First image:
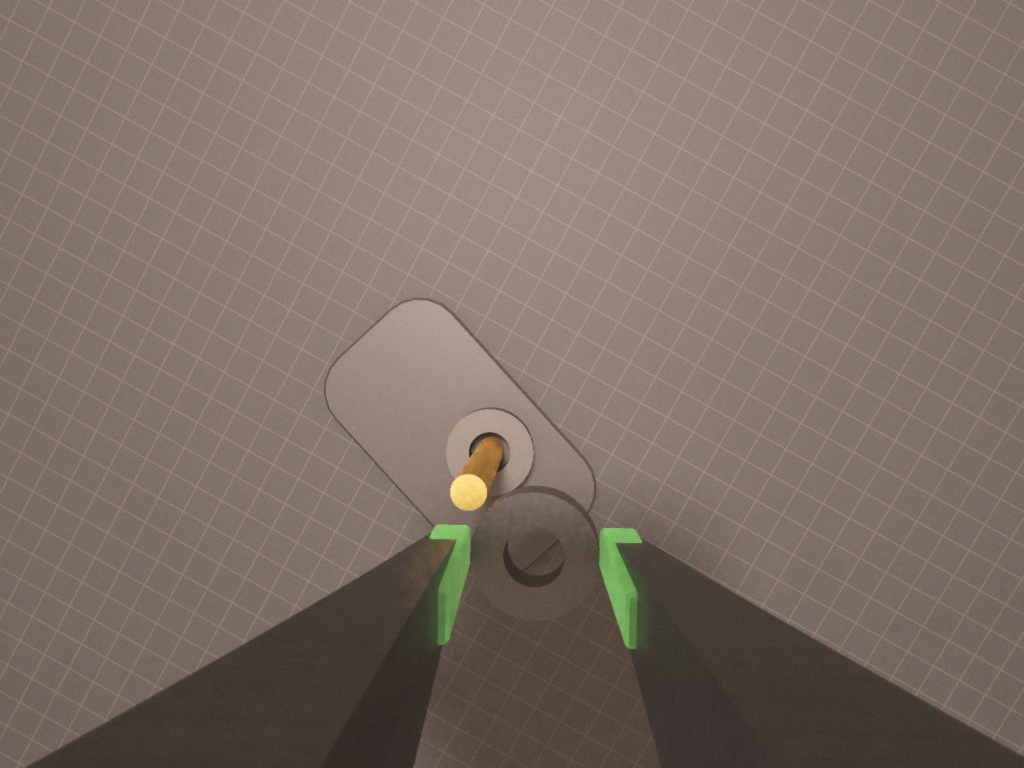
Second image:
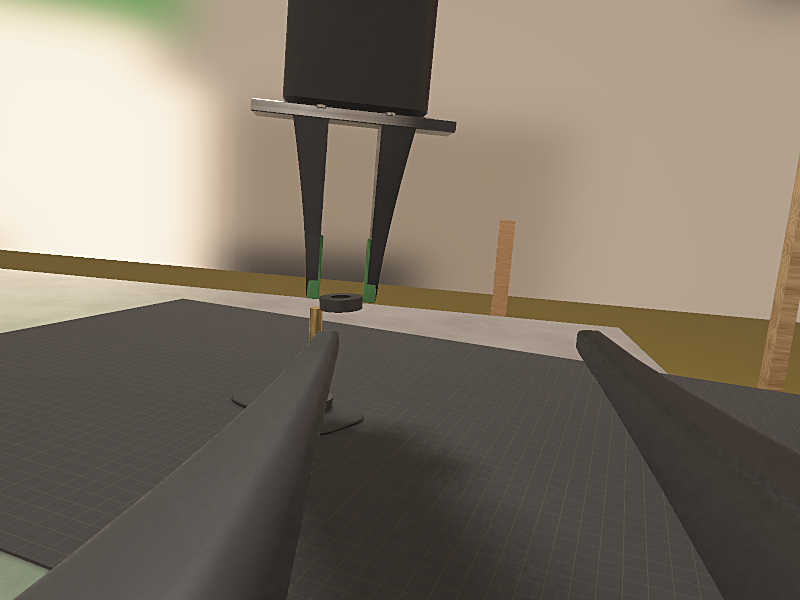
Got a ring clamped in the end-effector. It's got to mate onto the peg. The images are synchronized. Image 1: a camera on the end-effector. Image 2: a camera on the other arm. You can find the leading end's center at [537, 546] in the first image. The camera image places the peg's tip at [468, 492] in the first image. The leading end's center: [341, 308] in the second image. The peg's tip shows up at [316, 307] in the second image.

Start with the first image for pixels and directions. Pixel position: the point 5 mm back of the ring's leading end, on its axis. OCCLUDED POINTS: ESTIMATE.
[534, 554]

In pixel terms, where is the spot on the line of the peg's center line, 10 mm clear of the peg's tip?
[462, 504]

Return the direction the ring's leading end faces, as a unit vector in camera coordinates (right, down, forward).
[0.11, -0.05, 0.99]

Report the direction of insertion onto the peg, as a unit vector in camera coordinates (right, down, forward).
[0.03, -0.05, 1.00]

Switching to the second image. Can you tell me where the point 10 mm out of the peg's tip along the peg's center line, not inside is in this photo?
[317, 289]

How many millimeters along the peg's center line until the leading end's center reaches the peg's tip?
2.0 mm

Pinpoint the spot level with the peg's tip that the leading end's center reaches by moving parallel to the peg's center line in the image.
[341, 312]

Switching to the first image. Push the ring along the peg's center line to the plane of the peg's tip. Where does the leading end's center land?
[537, 543]

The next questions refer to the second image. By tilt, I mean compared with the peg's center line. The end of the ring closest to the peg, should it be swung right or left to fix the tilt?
It should be swung left.

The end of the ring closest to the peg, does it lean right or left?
It leans right.

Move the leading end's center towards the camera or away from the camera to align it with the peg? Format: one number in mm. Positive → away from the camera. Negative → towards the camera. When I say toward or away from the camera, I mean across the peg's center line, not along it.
9.3

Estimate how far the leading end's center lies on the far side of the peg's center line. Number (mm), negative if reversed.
-9.3

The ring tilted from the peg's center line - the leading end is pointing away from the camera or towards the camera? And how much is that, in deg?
0 degrees

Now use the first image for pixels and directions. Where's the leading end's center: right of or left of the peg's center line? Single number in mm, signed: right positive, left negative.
12.9

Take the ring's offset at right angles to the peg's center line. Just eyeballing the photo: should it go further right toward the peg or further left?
It should go further left.
